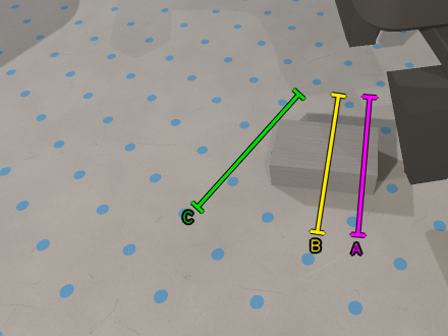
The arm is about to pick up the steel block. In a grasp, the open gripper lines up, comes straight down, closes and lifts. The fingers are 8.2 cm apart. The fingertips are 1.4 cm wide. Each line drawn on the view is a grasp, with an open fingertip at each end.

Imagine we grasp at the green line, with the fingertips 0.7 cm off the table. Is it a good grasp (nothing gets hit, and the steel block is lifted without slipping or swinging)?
No
